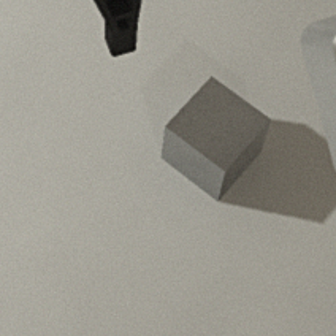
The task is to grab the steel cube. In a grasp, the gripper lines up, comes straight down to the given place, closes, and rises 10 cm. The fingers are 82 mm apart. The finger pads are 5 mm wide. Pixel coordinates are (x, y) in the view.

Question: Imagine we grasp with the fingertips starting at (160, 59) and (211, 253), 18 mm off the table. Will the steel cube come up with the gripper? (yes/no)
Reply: no
